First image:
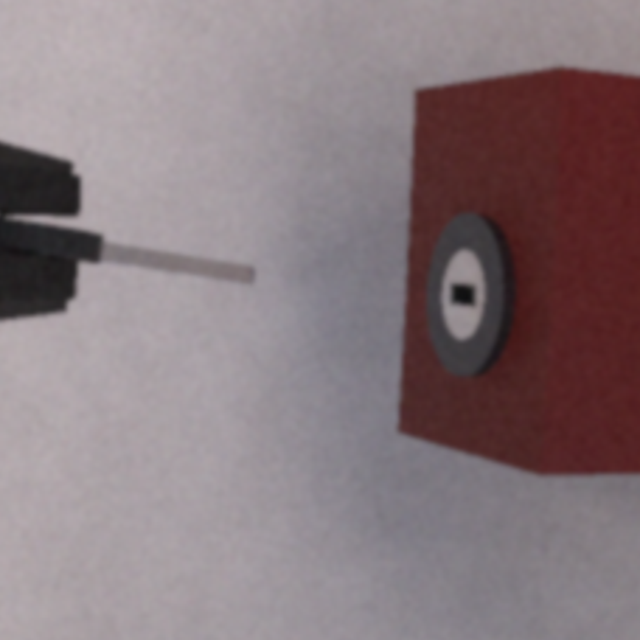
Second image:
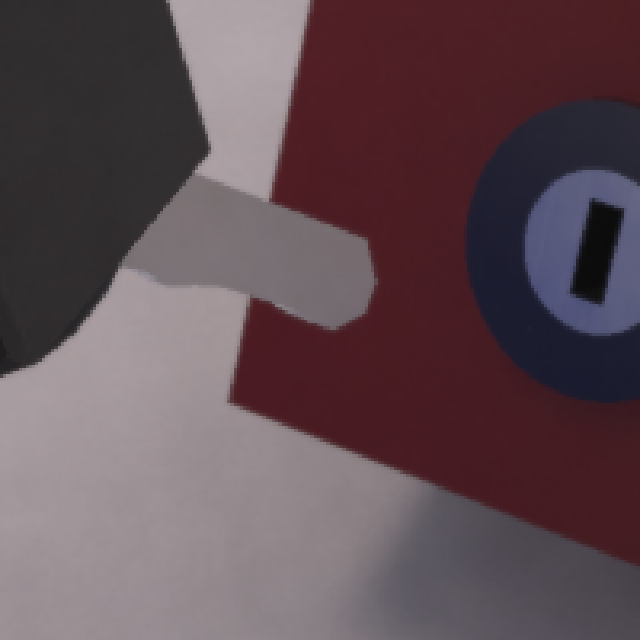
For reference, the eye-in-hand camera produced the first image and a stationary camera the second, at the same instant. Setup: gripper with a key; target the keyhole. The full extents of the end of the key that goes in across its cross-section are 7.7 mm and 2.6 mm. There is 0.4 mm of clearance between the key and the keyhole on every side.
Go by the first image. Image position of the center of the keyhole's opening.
[463, 294]
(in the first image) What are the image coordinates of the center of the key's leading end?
[250, 276]
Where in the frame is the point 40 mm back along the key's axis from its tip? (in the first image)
[7, 237]
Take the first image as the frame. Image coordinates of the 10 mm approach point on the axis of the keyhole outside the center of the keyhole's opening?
[404, 292]
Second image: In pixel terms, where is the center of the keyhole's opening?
[597, 251]
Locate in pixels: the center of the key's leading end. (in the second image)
[356, 292]
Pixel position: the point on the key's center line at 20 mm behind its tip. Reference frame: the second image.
[196, 235]
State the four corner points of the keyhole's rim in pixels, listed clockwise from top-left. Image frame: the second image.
[590, 197], [625, 209], [603, 306], [568, 294]
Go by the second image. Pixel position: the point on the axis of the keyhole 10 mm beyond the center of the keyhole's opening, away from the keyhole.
[538, 264]
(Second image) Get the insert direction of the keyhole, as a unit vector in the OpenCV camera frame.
[0.49, -0.08, 0.87]
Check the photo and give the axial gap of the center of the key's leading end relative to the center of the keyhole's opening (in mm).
34.9 mm
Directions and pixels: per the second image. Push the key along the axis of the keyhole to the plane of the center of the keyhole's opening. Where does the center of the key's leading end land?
[582, 245]
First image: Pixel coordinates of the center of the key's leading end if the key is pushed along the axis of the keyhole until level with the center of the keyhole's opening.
[464, 285]
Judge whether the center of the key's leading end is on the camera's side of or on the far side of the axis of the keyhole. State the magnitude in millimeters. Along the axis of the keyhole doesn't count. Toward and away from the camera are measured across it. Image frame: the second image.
Far side, 1.2 mm
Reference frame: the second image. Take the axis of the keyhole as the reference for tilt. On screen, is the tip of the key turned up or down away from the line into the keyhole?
down
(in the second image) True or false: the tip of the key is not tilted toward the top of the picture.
True
